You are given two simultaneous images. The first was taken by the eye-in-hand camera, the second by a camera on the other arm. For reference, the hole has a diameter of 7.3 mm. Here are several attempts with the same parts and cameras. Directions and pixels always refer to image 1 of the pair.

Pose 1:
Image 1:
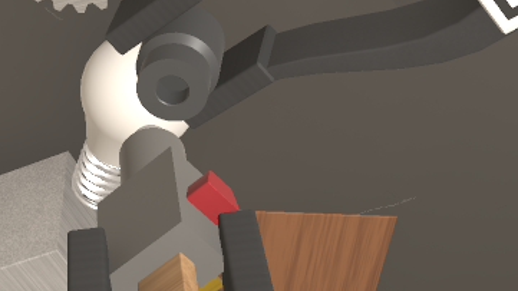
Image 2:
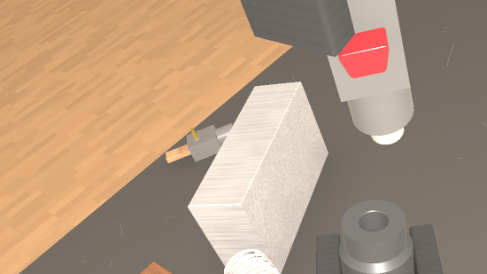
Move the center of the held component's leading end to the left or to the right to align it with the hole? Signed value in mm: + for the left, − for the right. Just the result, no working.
-1.8
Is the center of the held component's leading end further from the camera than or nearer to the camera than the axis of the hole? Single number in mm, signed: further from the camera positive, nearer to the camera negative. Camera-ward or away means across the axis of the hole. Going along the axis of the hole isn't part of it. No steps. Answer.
-5.8
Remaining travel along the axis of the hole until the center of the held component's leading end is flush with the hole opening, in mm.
27.7 mm

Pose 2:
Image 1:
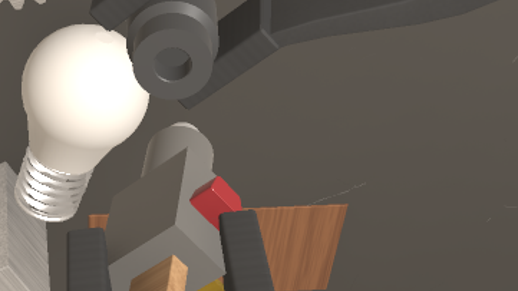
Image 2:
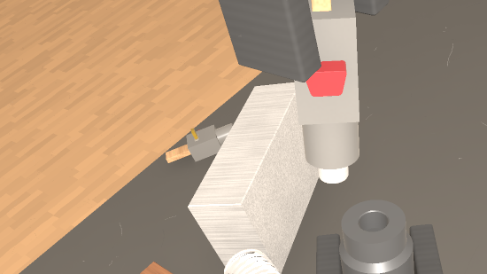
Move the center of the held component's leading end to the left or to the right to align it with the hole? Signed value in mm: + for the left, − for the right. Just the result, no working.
1.9
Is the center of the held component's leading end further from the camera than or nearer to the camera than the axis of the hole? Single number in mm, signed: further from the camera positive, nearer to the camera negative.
9.1
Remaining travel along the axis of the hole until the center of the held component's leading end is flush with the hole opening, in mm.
11.6 mm
